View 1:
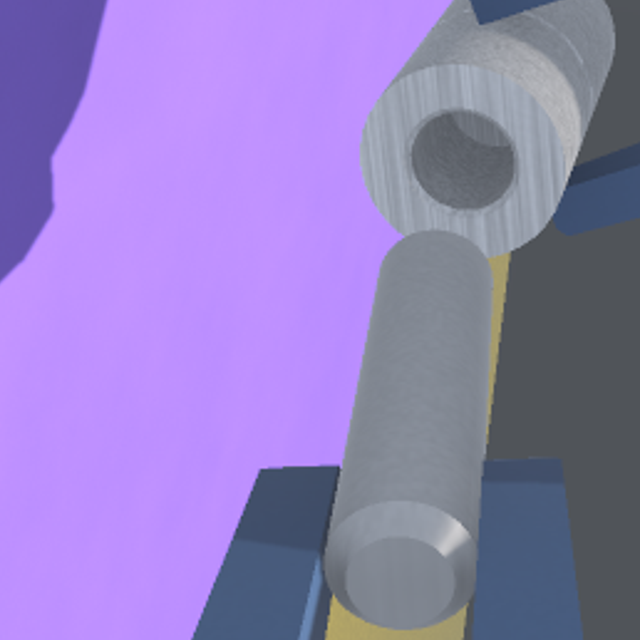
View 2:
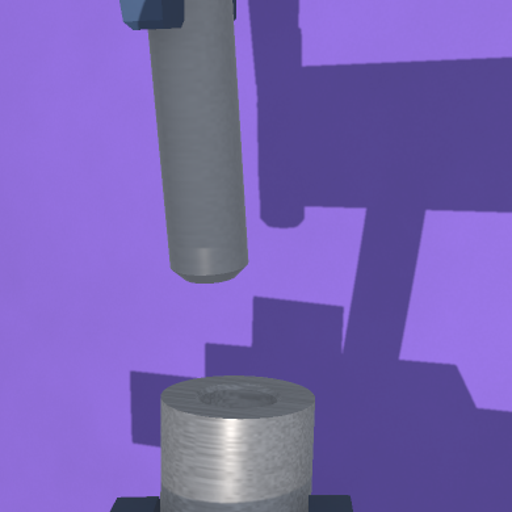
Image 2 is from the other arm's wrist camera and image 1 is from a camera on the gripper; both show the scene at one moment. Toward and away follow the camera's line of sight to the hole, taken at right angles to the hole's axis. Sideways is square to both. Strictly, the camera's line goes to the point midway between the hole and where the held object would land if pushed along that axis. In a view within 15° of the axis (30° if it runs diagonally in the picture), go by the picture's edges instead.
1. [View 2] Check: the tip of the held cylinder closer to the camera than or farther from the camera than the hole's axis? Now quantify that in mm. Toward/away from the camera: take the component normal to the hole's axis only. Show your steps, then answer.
View 2: leading end at (210, 275), hole at (238, 395)
View 1: leading end at (436, 273), hole at (461, 163)
Let g be the gap along the axis, d the offset away from view 2's camera, and s the offset to the right in view 2
s ≈ -5.0 mm
In view 2 it looks 19.5 mm out along the axis: 0.96 g + 0.28 d + 0.01 s = 19.5
In view 1 it looks 3.5 mm across the axis (right is positive): -0.61 d - 0.79 s = 3.5
Solving: g = 20.1 mm, d = 0.7 mm
=> farther, 0.7 mm
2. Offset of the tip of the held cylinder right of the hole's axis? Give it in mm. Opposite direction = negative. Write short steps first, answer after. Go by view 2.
Leading end at (210, 275), hole at (238, 395)
Gap along the axis ≈ 20.1 mm
Pushed straight in, it lands at (208, 393)
Its miss has a component of 29.9 px left
Scale that way ≈ 5.95 px/mm
Offset = 29.9 / 5.95 = 5.0 mm
=> -5.0
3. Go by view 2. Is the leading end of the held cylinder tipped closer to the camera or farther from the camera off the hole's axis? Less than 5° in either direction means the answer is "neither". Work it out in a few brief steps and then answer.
If it were straight, the held cylinder would be seen about 82° from end-on
It's seen about 74° from end-on
Its tail end leans 82 - 74 = 8° closer to the camera, so its leading end points farther from the camera
=> farther
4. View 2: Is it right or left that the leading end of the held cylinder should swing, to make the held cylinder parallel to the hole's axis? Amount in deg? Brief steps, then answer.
Leading end at (210, 275)
30 mm back along its center line: (195, 87)
If it were straight, that would be at (213, 87)
The difference has a component of 16.8 px left
At about 6.49 px/mm, that's 16.8 / 6.49 = 2.6 mm
Its tail end leans asin(2.6 / 30) = 5° that way, so its leading end points right
=> left, 5°
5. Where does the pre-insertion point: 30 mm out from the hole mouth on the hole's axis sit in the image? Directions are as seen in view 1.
(401, 272)
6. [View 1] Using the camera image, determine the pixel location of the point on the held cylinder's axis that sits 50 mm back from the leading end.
(403, 557)
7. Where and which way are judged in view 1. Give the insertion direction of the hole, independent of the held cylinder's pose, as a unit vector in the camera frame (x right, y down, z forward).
[0.17, -0.34, 0.92]
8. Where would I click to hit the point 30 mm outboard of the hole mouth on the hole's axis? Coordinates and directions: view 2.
(242, 216)
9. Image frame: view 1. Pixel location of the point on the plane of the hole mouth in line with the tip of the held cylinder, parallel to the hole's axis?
(473, 201)
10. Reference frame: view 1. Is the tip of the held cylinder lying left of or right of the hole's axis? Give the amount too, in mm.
right, 3.4 mm
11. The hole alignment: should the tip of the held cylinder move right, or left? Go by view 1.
left
